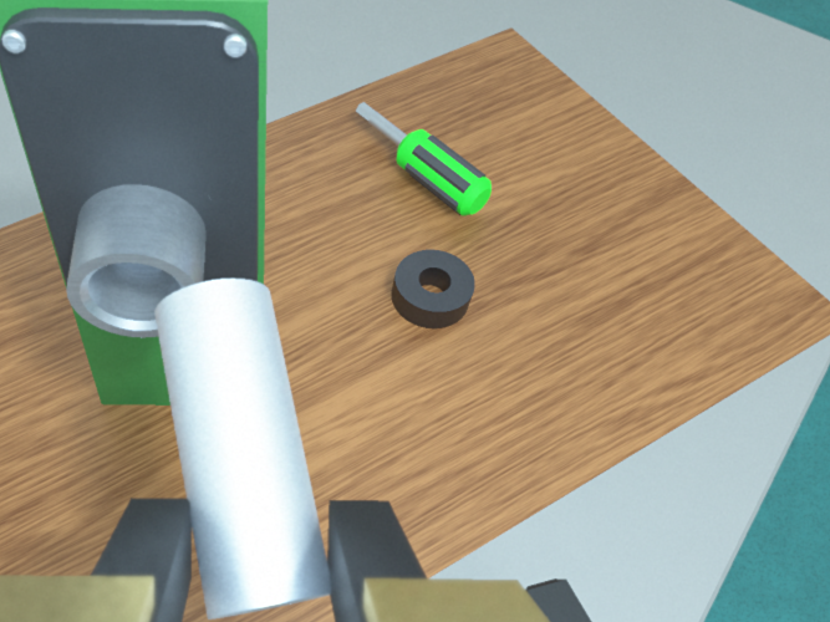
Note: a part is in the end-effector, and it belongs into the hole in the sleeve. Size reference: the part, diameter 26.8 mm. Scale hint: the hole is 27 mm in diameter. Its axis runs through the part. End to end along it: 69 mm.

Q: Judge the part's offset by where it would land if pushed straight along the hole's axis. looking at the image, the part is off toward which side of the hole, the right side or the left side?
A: the right side
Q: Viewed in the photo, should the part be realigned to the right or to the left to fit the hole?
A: Left
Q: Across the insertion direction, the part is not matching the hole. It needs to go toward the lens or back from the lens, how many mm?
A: Back from the lens, 39.8 mm.
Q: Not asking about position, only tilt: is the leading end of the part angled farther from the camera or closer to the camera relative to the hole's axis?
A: closer
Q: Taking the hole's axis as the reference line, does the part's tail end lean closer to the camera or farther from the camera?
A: farther
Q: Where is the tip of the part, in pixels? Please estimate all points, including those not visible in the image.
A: [213, 304]
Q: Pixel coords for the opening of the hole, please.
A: [135, 298]
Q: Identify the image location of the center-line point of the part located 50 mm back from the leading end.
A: [254, 518]
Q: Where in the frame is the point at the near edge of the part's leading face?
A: [221, 279]
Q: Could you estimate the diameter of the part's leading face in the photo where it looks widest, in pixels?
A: 116 px
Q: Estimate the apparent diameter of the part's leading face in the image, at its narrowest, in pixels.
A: 44 px
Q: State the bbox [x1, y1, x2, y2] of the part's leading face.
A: [155, 278, 269, 327]
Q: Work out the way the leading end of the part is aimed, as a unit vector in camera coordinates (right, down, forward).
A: [-0.20, -0.95, 0.26]
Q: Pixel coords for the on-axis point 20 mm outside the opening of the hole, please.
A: [128, 356]
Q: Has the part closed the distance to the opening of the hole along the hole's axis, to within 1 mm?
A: no
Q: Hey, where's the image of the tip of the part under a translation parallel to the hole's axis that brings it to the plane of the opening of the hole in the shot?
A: [217, 207]
